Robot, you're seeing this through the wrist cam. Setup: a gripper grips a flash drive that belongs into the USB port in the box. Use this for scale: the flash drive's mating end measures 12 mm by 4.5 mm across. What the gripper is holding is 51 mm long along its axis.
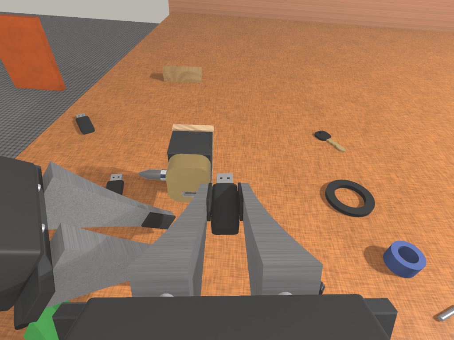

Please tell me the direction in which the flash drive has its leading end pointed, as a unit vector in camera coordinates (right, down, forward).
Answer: [-0.01, -0.67, 0.74]
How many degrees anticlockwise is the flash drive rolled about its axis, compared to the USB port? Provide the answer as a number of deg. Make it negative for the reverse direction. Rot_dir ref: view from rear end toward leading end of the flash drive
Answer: 3
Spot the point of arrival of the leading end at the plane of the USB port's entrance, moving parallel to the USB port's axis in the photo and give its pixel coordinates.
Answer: [224, 175]
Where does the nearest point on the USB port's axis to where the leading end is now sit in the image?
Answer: [191, 194]
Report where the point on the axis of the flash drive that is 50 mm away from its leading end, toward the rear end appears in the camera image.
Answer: [225, 230]
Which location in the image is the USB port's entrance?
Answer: [191, 194]
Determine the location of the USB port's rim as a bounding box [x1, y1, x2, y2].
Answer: [183, 192, 198, 196]
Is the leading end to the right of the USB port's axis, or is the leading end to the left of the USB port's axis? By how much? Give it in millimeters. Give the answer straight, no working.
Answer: right, 25 mm
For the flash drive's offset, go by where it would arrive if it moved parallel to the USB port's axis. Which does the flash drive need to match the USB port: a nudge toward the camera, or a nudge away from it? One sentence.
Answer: It needs a nudge away from the camera.
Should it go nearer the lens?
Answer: No
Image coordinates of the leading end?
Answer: [224, 175]
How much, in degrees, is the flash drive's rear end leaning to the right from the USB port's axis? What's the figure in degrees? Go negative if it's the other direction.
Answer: 0
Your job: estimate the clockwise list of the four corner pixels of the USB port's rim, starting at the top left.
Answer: [183, 192], [198, 192], [198, 196], [183, 196]
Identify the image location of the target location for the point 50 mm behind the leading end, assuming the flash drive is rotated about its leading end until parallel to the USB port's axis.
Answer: [225, 230]
